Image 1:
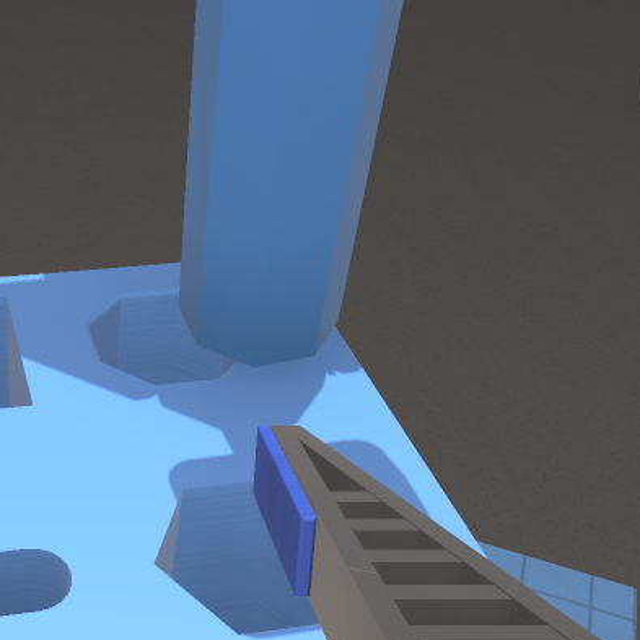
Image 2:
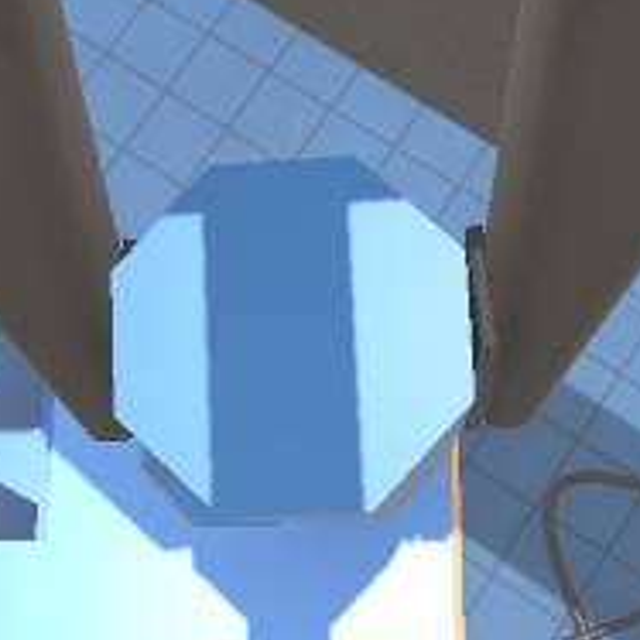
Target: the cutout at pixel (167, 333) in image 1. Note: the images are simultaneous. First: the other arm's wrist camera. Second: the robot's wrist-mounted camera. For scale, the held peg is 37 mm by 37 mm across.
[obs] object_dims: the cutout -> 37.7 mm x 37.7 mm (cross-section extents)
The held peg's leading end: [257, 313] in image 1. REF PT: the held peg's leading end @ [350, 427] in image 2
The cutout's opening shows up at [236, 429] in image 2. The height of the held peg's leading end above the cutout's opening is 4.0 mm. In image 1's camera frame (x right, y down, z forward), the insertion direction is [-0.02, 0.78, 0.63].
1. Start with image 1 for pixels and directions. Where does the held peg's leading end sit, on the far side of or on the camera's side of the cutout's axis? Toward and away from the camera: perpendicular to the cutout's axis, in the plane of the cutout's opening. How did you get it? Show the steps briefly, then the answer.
Lower end at [257, 313], cutout at [167, 333]
Gap along the axis ≈ 4.0 mm
Pushed straight in, it lands at [255, 325]
Its miss has a component of 18.1 px away from the camera
Scale that way ≈ 2.26 px/mm
Offset = 18.1 / 2.26 = 8.0 mm
Answer: far side

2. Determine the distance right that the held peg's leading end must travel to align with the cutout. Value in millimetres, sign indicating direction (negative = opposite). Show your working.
Lower end at [257, 313], cutout at [167, 333]
Gap along the axis ≈ 4.0 mm
Pushed straight in, it lands at [255, 325]
Its miss has a component of 86.0 px right
Scale that way ≈ 3.97 px/mm
Offset = 86.0 / 3.97 = 21.7 mm
Answer: -21.7

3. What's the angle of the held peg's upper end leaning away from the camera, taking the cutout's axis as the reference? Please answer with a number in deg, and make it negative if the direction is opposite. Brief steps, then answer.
If it were straight, the held peg would be seen about 56° from end-on
It's seen about 49° from end-on
Its upper end leans 56 - 49 = 7° towards the camera, so its lower end points away from the camera
Answer: -7

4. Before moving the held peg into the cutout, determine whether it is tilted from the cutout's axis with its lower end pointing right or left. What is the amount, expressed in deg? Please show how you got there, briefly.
Lower end at [257, 313]
50 mm back along its center line: [279, 141]
If it were straight, that would be at [287, 128]
The difference has a component of 6.9 px left
At about 4.59 px/mm, that's 6.9 / 4.59 = 1.5 mm
Its upper end leans asin(1.5 / 50) = 2° that way, so its lower end points right
Answer: 2° right
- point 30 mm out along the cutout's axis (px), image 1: [177, 230]
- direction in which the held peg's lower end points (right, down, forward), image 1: [0.03, 0.70, 0.71]
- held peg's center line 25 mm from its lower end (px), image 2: [343, 417]
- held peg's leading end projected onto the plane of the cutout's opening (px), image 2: [349, 431]

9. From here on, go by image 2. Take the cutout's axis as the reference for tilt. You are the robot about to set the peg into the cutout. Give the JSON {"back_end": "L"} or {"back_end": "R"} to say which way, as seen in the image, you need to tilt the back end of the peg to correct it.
{"back_end": "R"}

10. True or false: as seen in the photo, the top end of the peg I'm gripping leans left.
True
